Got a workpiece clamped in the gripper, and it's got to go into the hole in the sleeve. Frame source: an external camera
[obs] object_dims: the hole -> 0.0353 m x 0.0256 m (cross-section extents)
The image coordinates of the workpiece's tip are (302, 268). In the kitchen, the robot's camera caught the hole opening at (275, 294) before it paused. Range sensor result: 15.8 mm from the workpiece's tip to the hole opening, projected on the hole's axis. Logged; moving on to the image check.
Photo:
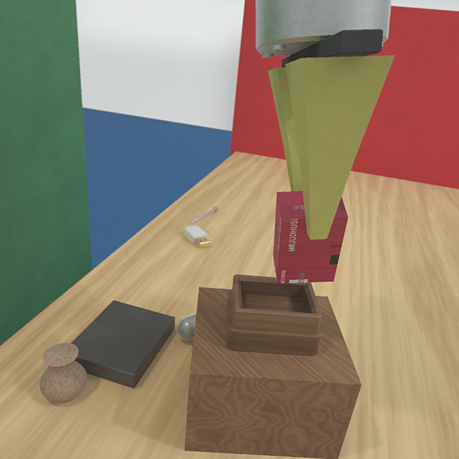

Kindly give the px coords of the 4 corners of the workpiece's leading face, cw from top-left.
(273, 256), (326, 254), (333, 281), (276, 283)
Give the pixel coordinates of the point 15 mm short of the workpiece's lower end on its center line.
(305, 248)
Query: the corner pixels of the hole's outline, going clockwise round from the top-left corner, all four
(240, 278), (304, 283), (313, 311), (242, 306)
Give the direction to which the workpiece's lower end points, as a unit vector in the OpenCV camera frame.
[0.04, 0.72, 0.70]
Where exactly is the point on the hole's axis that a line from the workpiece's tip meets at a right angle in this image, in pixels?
(279, 268)
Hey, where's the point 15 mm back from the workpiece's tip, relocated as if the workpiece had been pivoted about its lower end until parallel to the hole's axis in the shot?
(307, 242)
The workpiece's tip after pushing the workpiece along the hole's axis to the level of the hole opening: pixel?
(297, 294)
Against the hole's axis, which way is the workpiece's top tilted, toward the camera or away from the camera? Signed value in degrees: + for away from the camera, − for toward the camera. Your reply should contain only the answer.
-19.9
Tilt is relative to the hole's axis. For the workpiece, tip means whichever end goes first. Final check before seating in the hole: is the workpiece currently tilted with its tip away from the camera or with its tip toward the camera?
It is tilted with its tip 19.9° away from the camera.
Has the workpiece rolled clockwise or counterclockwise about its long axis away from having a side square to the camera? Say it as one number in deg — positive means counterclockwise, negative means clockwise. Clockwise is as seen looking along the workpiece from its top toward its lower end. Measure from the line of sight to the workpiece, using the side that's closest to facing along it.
14.0
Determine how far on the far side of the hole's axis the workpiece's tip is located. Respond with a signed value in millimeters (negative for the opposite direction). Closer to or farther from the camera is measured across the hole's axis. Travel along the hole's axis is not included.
4.1
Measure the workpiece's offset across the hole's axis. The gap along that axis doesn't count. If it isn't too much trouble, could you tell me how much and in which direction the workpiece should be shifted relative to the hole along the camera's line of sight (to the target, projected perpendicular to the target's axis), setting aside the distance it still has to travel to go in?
4.1 mm toward the camera
